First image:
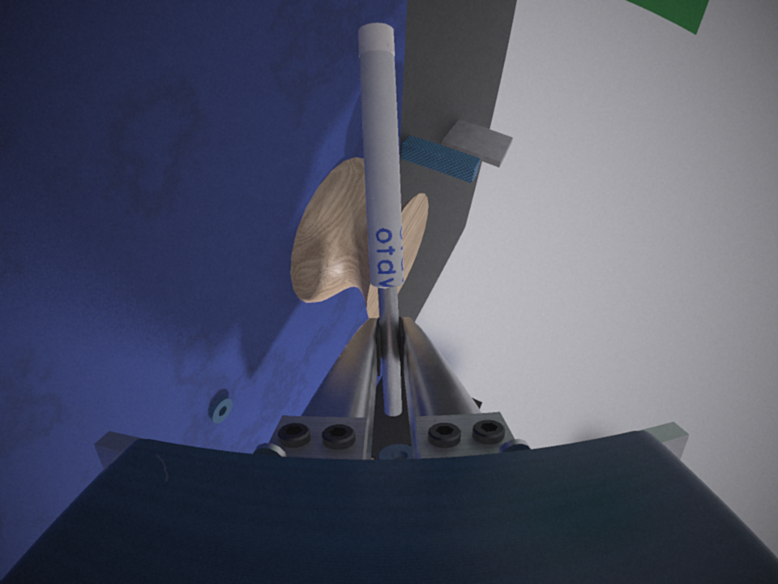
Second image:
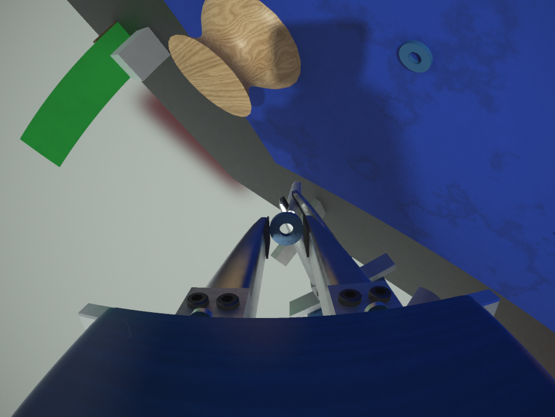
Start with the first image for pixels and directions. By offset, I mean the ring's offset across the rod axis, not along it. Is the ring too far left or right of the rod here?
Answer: right
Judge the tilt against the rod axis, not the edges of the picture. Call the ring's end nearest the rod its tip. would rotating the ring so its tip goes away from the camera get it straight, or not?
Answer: no
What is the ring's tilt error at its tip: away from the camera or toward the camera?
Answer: The tip is off by 6° away from the camera.
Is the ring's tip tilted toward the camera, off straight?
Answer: No.
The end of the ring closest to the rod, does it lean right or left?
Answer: It leans right.
